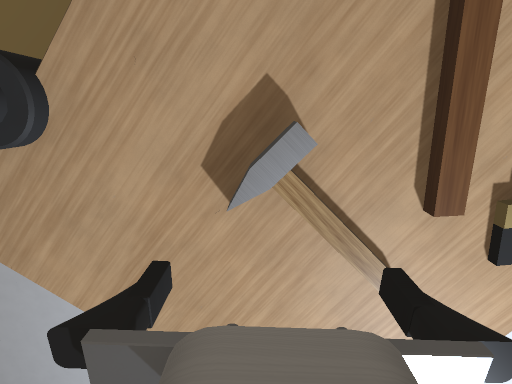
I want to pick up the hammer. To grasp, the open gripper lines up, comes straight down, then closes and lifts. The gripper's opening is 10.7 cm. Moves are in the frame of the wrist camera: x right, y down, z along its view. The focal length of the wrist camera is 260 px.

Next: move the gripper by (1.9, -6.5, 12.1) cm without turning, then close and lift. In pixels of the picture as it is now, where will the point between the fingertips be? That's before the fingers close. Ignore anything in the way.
(285, 170)

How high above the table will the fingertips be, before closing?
1.1 cm

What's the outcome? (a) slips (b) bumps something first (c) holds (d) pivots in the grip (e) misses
c

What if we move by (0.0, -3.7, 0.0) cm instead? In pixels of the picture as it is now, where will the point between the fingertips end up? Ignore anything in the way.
(275, 206)

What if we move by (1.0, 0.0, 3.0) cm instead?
(288, 261)

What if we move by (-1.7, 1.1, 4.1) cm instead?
(246, 273)

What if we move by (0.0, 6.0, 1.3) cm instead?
(273, 377)

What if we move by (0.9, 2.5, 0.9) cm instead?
(291, 319)

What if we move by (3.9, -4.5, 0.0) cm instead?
(350, 190)

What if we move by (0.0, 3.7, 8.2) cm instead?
(268, 289)

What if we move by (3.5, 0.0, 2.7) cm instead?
(329, 263)
